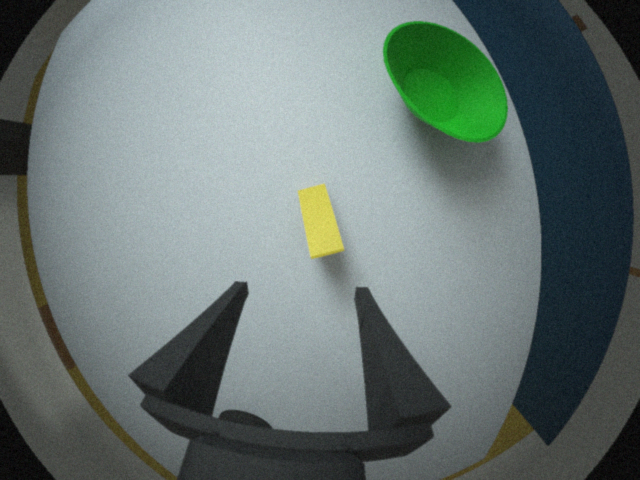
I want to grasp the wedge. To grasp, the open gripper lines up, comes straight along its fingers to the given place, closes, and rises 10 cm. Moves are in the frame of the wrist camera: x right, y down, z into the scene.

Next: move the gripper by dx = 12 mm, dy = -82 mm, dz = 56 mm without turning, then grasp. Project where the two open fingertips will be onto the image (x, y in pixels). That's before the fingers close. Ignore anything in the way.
[285, 174] and [358, 177]

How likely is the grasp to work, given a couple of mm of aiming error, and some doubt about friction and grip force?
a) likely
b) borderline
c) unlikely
c

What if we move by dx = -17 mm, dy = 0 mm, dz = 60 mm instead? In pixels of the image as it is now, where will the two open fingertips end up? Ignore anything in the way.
[251, 272] and [323, 275]

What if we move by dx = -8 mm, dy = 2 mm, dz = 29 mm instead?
[249, 280] and [336, 285]
